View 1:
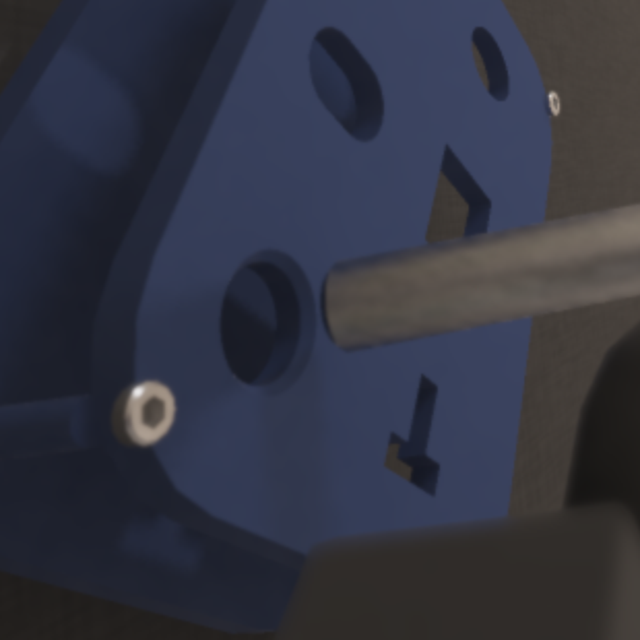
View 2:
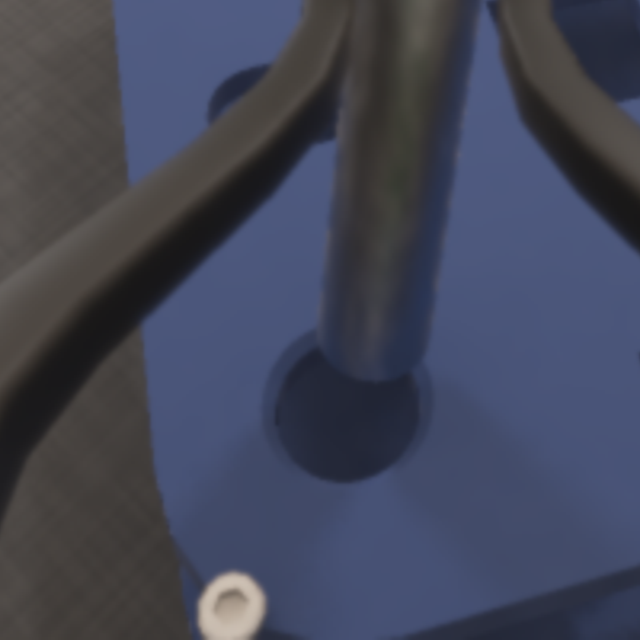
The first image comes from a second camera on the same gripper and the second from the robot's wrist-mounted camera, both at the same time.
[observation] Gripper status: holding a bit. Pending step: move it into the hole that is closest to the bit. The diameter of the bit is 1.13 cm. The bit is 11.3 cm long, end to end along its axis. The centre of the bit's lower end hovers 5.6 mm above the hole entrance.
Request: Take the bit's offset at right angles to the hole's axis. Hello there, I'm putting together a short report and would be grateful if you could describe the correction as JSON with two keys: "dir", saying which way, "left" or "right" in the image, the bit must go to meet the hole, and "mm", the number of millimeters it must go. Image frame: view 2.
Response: {"dir": "left", "mm": 3}
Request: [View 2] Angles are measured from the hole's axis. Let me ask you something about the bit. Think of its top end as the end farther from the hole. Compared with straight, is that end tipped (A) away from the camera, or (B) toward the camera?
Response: A
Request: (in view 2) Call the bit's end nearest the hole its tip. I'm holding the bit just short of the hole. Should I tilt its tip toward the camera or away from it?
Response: Away from the camera.
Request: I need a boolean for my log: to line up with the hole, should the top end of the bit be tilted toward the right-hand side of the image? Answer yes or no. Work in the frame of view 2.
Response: no
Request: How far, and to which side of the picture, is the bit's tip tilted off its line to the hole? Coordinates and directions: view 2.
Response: 7° to the left
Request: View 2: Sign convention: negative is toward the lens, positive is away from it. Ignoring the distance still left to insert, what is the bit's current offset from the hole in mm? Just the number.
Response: 3
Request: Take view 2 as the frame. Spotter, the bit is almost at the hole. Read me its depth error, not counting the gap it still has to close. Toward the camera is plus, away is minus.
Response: -3 mm
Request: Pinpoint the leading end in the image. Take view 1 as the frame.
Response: [335, 307]
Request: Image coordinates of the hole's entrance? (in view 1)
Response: [272, 321]
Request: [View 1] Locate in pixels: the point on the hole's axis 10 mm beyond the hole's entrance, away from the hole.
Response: [351, 309]
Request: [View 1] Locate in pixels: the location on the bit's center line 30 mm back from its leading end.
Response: [580, 260]
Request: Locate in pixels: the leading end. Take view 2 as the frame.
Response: [372, 339]
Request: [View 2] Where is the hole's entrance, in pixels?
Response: [347, 400]
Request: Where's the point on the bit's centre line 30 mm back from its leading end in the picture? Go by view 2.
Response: [402, 106]
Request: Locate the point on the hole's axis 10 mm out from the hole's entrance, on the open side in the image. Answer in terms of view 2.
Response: [344, 346]
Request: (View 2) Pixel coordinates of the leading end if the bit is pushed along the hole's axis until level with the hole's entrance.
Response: [373, 369]
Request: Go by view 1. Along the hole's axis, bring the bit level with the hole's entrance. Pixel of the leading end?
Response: [293, 313]
